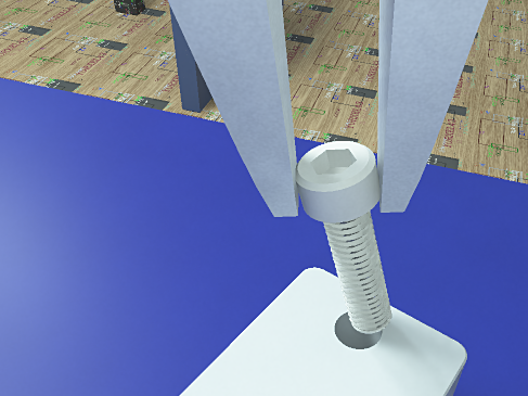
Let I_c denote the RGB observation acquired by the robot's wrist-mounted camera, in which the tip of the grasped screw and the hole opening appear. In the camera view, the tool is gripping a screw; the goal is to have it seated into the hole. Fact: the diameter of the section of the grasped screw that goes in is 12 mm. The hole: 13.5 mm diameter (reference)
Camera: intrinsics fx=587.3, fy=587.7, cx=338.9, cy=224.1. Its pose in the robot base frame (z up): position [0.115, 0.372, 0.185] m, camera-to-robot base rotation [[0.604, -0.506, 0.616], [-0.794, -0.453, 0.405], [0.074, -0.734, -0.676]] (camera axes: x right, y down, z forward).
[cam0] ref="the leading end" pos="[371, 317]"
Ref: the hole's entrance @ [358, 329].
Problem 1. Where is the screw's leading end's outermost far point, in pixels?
[373, 302]
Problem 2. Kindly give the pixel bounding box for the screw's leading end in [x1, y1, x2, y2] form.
[351, 302, 391, 334]
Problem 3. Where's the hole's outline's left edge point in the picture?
[334, 325]
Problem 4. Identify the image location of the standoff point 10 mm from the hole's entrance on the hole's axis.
[361, 306]
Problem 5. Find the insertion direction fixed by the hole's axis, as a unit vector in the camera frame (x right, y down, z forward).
[-0.07, 0.73, 0.68]
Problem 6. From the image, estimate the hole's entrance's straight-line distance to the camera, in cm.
16.8 cm
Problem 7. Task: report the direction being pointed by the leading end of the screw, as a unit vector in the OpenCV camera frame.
[0.19, 0.75, 0.64]
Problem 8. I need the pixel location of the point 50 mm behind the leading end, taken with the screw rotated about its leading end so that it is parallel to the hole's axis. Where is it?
[395, 177]
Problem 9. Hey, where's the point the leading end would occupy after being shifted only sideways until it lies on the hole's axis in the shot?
[359, 322]
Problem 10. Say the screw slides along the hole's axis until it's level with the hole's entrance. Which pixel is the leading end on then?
[369, 325]
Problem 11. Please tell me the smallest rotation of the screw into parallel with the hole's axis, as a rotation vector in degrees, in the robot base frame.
[13, 8, 0]
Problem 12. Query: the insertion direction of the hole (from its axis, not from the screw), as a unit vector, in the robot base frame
[0.00, 0.00, -1.00]
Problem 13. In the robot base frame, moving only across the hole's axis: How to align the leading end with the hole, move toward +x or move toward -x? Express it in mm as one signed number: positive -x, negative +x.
3.4
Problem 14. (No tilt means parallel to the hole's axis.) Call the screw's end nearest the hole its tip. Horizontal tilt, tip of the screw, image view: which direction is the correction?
Left
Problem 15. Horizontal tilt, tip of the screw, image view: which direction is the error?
Right
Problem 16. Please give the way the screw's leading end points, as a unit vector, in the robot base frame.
[0.13, -0.23, -0.96]
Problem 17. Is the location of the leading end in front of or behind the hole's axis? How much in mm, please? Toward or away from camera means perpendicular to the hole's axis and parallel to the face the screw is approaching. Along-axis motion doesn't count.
behind, 2.2 mm
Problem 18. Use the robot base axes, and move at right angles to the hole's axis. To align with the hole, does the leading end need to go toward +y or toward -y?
+y
